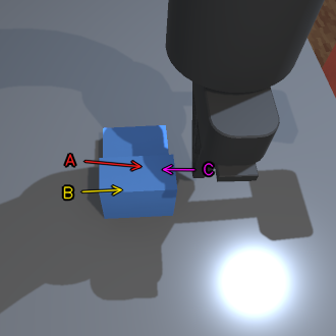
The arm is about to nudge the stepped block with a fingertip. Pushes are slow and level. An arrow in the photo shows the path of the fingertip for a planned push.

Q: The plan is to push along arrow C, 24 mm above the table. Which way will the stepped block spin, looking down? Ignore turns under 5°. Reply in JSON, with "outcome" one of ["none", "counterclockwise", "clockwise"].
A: {"outcome": "none"}
